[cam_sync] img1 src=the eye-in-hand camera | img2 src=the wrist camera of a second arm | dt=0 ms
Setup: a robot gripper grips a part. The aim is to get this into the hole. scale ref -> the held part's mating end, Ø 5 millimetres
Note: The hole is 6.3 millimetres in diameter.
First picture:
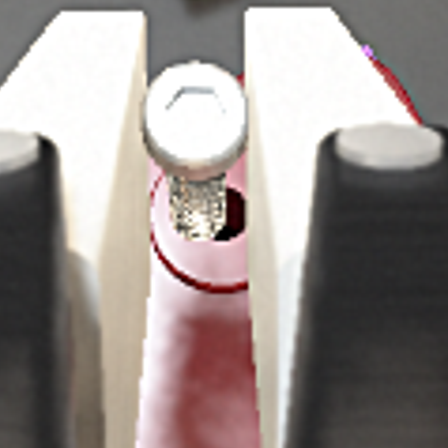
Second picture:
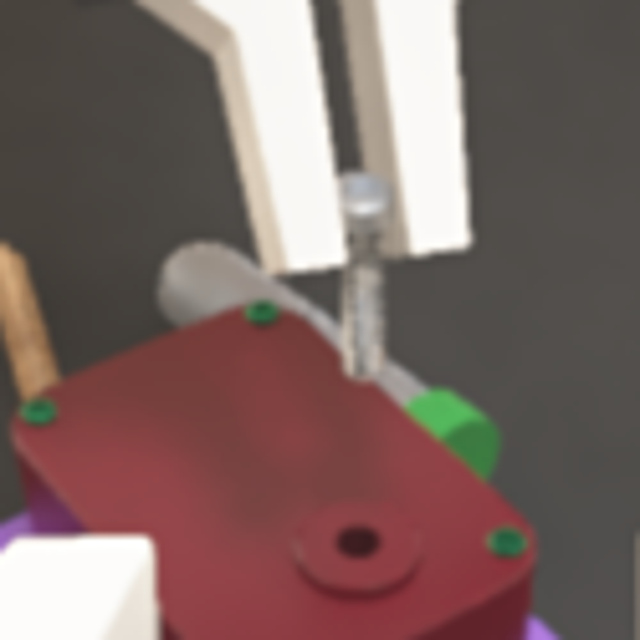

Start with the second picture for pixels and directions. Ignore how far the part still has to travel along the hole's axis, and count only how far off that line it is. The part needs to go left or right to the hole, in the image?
Left
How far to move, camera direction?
7.3 mm toward the camera.
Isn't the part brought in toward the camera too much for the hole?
No
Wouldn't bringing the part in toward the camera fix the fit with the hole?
Yes
